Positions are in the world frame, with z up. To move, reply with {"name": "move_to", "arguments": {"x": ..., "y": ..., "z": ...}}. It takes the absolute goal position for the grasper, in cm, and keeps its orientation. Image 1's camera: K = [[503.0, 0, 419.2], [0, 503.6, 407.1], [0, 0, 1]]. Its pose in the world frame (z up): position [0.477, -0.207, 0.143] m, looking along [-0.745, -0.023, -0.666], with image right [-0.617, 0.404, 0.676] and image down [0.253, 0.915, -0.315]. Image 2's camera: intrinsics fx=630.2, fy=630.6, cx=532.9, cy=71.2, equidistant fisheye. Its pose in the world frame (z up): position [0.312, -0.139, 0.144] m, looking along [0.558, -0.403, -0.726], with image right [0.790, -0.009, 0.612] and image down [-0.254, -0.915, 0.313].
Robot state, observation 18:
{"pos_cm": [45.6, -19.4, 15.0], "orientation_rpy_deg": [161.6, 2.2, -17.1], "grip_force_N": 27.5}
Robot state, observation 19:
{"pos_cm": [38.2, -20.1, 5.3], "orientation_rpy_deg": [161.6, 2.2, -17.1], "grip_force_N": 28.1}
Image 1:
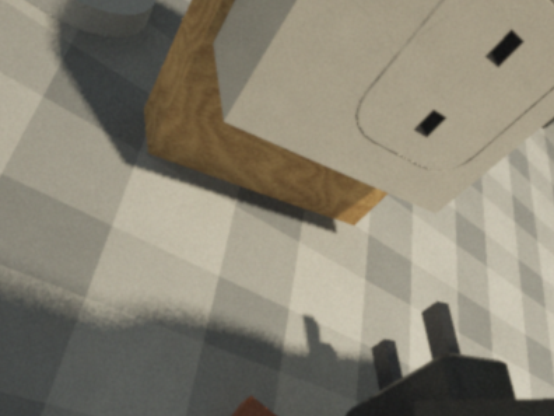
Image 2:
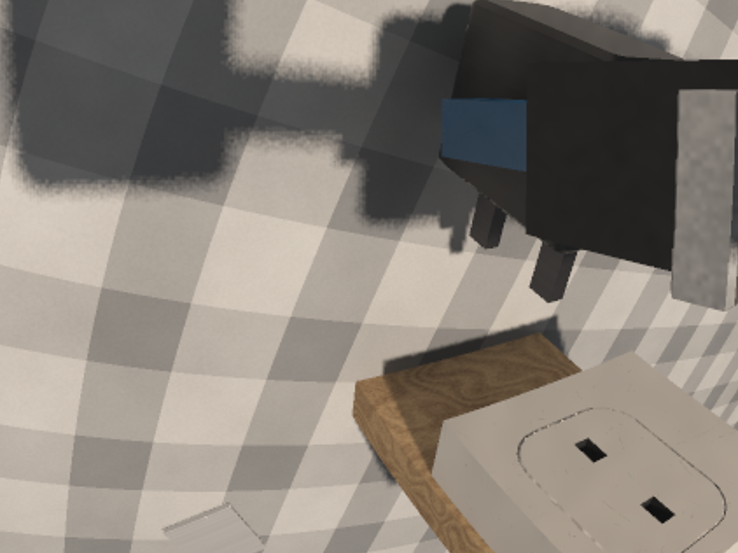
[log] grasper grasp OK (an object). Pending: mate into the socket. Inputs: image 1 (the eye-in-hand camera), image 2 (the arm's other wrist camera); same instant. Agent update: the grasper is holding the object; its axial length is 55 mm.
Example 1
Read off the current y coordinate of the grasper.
-20.1 cm
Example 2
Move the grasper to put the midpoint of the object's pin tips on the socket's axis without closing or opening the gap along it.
{"name": "move_to", "arguments": {"x": 39.1, "y": -20.4, "z": 9.4}}
